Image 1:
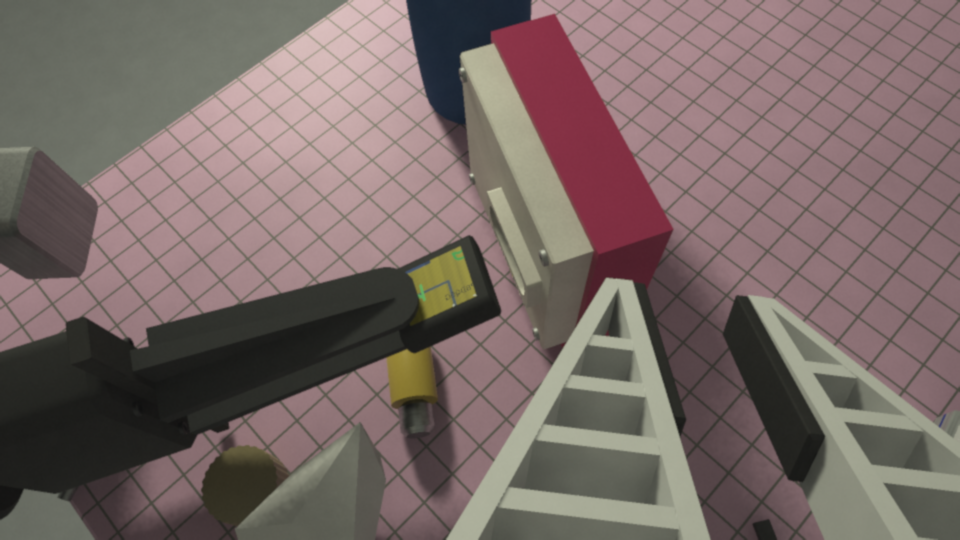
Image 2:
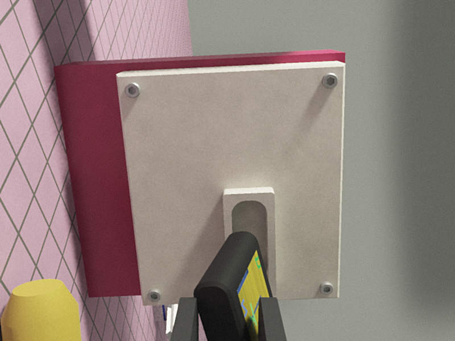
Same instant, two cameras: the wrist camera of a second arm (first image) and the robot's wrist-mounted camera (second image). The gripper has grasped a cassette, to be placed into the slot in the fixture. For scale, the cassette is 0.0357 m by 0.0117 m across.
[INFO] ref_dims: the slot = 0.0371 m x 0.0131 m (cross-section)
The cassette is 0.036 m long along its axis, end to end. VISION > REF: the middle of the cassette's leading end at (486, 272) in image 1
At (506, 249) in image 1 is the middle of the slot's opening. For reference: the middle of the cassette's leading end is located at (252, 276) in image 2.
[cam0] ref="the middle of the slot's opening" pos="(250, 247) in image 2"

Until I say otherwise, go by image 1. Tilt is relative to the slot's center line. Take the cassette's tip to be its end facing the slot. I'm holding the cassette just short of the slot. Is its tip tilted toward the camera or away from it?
Toward the camera.
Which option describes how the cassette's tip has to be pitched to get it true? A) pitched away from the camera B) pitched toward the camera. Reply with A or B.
A
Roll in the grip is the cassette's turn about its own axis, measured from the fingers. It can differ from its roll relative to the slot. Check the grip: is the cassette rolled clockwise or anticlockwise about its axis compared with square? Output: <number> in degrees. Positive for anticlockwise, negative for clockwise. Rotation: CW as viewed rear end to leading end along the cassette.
+16
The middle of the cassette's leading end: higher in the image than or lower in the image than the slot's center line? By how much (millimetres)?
Lower, 5.8 mm
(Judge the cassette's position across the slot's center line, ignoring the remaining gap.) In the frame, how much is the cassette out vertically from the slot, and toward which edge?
5.8 mm, toward the bottom edge
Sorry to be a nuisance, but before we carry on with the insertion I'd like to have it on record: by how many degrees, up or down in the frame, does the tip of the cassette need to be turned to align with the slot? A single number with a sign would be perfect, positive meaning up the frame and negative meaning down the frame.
-7°
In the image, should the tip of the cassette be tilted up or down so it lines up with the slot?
down
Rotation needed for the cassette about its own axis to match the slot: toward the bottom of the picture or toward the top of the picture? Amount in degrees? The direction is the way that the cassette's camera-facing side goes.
Down, 13°
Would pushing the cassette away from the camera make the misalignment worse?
No
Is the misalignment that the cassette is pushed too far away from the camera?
No
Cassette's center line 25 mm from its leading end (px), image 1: (425, 300)
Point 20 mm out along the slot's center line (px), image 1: (455, 266)
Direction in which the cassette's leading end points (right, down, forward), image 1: [0.90, -0.41, -0.14]
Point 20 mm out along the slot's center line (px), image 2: (253, 274)
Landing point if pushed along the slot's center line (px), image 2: (250, 262)
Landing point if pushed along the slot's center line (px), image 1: (512, 264)
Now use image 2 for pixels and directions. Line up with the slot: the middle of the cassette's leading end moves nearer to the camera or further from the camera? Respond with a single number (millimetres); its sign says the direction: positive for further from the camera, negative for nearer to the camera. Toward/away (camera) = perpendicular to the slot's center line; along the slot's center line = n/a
-6.4
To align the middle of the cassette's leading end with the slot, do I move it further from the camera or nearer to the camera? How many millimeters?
Nearer, 6.4 mm
